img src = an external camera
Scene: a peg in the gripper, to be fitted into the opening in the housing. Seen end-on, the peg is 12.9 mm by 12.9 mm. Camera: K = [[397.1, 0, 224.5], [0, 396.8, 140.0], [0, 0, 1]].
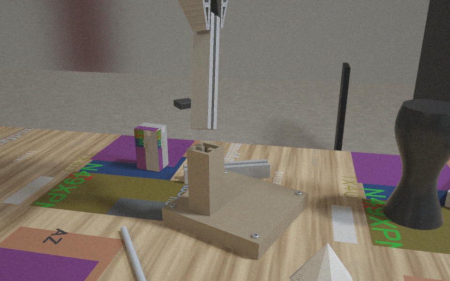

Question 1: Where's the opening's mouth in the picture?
(205, 147)
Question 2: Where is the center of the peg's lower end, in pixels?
(203, 129)
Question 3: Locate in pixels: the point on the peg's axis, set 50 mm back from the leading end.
(205, 54)
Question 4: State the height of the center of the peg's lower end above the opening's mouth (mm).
12.9 mm
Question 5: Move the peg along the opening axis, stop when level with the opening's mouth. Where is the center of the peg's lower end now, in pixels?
(203, 147)
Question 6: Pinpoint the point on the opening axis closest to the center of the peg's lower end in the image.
(205, 129)
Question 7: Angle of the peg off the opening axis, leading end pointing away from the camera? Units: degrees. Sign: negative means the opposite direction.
-21
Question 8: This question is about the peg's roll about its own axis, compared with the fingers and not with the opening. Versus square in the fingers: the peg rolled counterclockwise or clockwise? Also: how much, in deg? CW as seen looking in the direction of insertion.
clockwise, 2 degrees
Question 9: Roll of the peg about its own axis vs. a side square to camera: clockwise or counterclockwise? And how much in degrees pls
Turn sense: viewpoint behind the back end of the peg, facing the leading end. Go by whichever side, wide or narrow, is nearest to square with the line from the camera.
clockwise, 28 degrees
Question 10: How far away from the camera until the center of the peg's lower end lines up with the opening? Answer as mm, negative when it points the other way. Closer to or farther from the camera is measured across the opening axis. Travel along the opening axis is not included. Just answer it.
-1.0
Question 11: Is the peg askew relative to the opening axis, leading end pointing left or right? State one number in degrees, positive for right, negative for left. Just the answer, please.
-3
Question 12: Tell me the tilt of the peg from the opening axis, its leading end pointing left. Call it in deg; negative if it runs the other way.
3
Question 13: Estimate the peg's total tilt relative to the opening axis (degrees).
22 degrees
